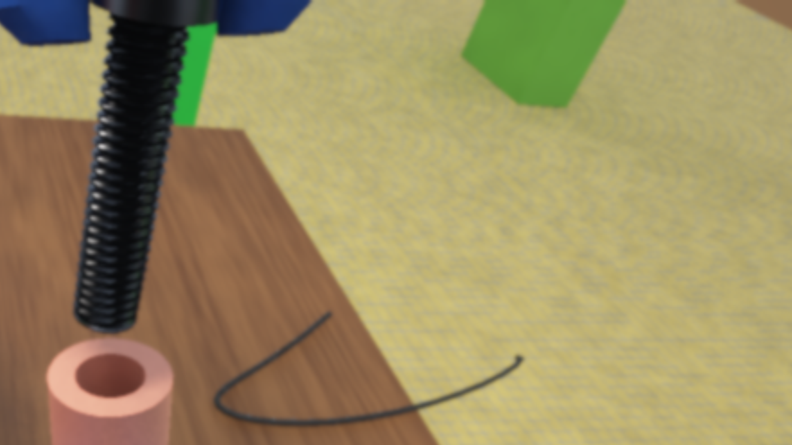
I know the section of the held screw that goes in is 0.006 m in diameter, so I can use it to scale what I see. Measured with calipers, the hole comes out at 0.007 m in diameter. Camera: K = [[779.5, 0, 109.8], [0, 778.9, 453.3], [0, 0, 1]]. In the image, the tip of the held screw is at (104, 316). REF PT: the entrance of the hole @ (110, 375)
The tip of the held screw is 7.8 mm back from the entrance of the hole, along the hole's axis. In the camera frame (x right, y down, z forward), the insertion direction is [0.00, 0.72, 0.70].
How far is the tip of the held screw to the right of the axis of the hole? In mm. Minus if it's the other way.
-1
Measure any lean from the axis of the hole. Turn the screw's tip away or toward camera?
away
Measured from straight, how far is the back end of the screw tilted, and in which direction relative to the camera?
2°, away from the camera
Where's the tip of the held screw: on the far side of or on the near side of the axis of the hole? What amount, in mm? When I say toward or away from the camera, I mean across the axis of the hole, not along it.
near side, 1 mm
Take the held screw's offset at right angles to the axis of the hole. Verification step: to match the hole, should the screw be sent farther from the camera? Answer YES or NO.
YES
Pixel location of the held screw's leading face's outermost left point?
(72, 313)
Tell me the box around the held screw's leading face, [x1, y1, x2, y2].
[72, 299, 135, 335]
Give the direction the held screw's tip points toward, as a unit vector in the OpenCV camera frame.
[-0.14, 0.74, 0.66]
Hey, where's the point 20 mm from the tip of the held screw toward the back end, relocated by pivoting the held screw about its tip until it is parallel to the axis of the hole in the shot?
(103, 83)
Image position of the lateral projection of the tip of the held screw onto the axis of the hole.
(110, 307)
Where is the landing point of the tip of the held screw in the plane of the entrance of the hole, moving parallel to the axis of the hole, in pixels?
(104, 384)
